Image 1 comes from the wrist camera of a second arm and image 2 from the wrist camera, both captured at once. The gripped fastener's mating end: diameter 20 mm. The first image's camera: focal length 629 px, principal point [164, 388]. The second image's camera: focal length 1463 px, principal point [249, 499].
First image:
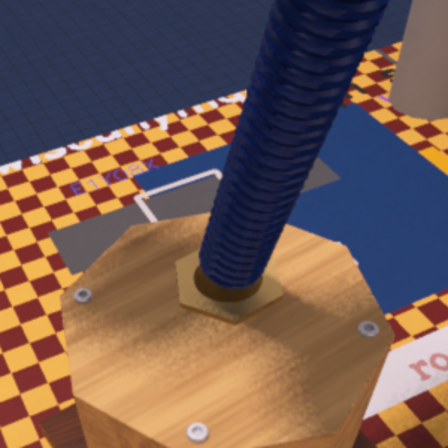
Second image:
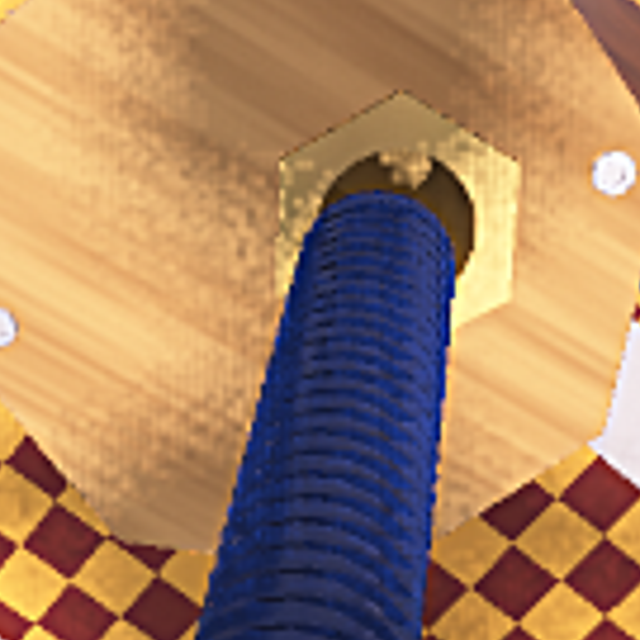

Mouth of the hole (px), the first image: [227, 277]
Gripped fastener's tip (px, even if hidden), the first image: [231, 262]
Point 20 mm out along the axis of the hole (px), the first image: [230, 225]
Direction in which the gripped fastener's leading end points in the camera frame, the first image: [-0.13, 0.41, 0.90]
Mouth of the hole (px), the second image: [396, 231]
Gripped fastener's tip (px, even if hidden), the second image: [377, 259]
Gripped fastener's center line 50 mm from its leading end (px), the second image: [335, 491]
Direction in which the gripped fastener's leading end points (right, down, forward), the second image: [0.15, -0.59, 0.79]
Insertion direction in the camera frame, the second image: [0.05, -0.38, 0.92]
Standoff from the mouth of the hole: 9.1 mm
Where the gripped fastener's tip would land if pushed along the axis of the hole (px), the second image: [375, 243]
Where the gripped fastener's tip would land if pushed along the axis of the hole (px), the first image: [229, 284]

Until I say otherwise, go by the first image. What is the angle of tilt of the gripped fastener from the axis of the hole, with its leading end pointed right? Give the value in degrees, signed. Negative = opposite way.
-10.8

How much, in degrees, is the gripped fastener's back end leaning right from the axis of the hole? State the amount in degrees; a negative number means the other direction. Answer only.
10.8

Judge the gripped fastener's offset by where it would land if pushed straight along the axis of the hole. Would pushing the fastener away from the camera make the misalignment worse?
No

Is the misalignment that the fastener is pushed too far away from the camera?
No

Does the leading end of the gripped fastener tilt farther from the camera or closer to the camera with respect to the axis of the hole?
Farther

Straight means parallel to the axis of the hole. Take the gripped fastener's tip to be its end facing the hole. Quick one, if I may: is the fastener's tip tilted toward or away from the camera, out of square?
Away
